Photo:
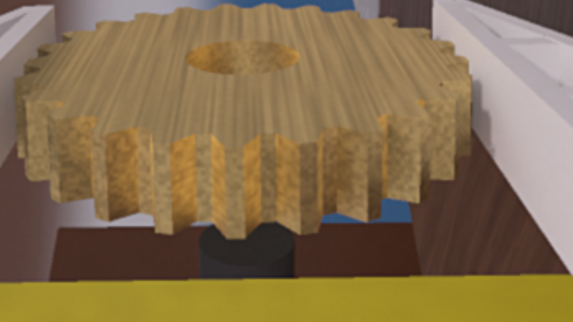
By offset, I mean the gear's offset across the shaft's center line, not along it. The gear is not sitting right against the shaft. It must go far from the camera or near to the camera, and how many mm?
Far from the camera, by 0.9 mm.
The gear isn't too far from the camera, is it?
No, it isn't.
